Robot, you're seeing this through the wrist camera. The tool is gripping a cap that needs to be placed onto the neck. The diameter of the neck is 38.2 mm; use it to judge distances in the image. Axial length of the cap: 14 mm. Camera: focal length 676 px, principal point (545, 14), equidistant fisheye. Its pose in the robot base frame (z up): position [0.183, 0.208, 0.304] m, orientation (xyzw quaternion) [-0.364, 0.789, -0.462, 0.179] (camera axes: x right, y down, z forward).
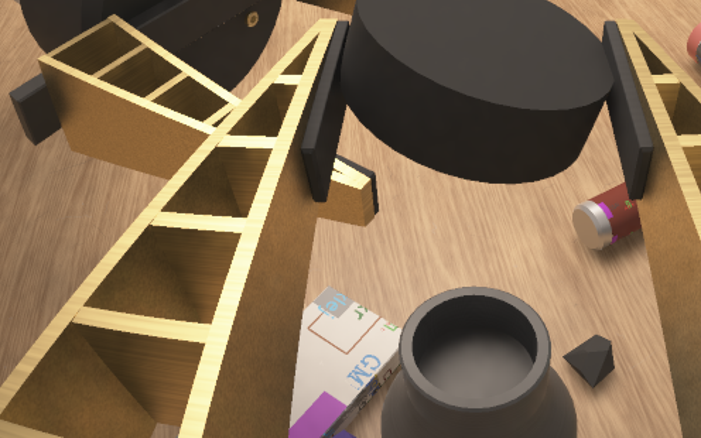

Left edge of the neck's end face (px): (401, 345)
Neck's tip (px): (474, 344)
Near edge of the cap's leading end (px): (469, 181)
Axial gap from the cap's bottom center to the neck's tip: 78.2 mm
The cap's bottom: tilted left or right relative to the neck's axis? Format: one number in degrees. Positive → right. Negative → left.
-17
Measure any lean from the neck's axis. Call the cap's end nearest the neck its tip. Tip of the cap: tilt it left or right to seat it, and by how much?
Right by 17°
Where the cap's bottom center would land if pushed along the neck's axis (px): (473, 342)
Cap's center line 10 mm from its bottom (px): (481, 49)
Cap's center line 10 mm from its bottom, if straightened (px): (463, 49)
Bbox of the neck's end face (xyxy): [401, 287, 548, 408]
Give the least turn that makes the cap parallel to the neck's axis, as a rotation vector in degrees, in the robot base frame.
[-16, 7, 0]
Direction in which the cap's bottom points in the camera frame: [-0.34, 0.86, 0.39]
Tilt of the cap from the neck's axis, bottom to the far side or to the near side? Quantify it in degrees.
4° to the near side
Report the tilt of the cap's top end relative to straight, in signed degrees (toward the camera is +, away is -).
-4°
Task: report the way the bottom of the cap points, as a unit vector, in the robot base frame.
[0.11, 0.28, -0.95]
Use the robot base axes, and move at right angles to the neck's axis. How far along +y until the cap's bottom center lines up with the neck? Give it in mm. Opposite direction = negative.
0.0
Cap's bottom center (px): (464, 98)
